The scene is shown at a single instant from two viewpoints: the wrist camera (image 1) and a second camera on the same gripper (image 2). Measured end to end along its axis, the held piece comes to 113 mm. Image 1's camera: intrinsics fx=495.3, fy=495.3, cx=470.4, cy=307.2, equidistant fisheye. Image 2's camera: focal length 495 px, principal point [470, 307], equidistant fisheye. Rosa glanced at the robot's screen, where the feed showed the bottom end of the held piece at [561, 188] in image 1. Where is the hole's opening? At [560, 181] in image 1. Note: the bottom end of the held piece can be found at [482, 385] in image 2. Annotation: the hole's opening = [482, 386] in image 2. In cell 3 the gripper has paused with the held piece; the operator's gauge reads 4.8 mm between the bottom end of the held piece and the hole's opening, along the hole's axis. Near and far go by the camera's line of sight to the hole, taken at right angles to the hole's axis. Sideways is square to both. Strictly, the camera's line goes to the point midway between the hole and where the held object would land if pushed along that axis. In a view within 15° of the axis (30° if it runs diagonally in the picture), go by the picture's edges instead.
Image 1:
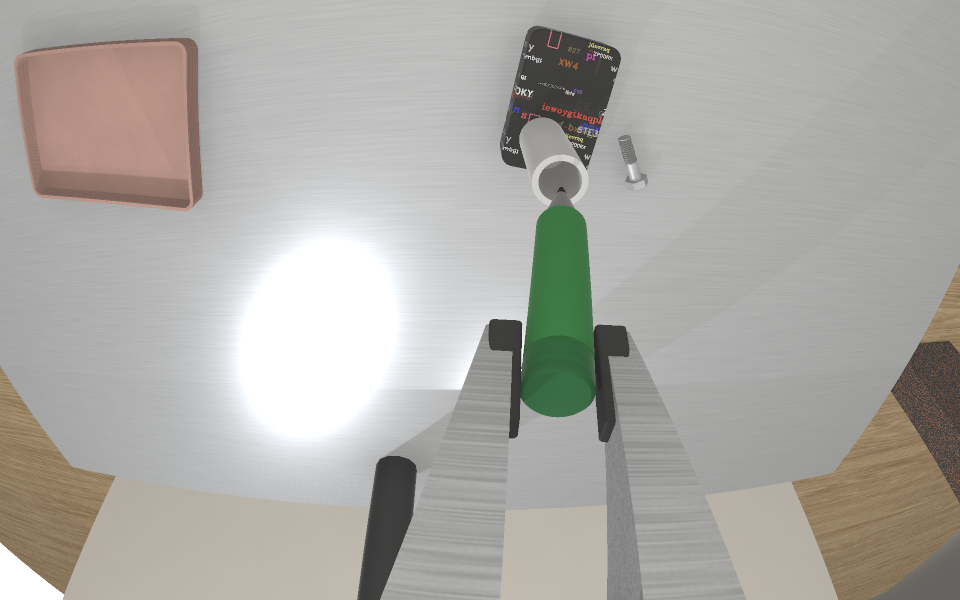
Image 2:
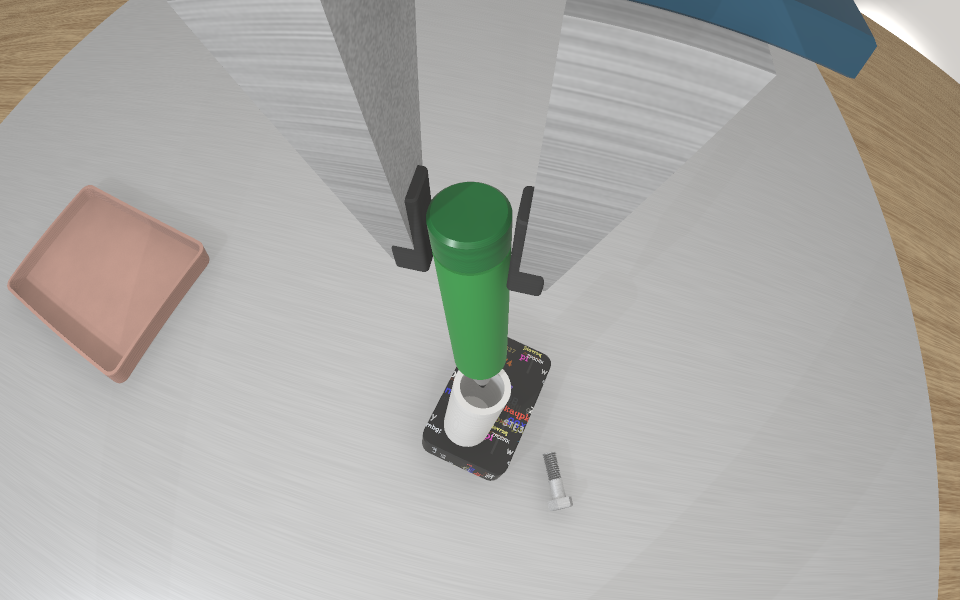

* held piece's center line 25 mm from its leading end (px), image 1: [561, 216]
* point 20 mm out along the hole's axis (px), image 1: [568, 200]
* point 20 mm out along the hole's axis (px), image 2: [489, 369]
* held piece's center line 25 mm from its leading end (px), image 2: [481, 363]
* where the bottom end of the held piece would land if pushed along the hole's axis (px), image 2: [481, 389]
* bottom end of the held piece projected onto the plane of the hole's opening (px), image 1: [559, 184]
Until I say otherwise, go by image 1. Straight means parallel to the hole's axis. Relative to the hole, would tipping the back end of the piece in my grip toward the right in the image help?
Yes
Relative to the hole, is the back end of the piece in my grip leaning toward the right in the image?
No
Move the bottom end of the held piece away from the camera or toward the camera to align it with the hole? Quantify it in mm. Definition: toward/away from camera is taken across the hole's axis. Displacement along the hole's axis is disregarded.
toward, 1.0 mm
